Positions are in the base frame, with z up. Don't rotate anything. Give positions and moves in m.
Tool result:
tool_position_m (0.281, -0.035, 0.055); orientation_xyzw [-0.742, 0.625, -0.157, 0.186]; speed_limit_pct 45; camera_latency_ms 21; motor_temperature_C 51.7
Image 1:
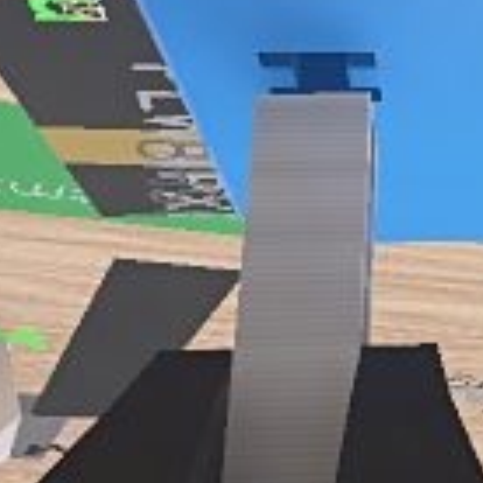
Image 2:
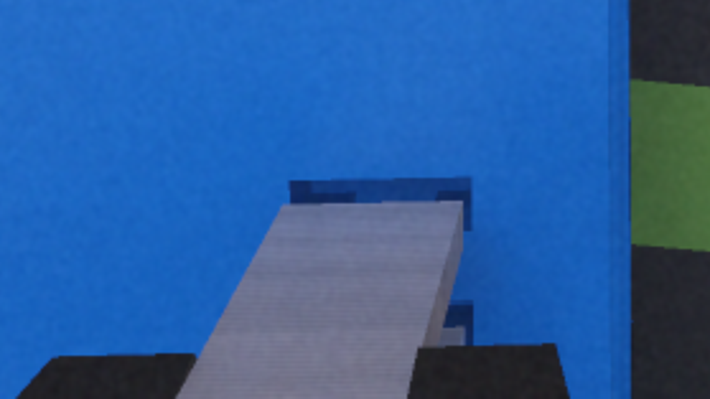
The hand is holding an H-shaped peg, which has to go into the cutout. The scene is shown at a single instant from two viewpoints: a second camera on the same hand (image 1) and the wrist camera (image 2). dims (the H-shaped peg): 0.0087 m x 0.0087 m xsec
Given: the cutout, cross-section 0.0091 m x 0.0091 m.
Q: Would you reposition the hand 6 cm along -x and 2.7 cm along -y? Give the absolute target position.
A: (0.221, -0.062, 0.055)
